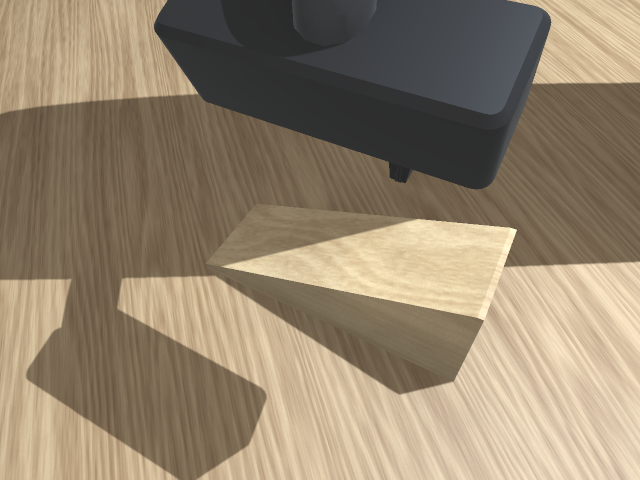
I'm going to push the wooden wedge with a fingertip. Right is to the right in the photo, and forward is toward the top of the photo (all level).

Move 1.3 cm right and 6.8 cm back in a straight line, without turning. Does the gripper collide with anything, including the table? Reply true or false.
true
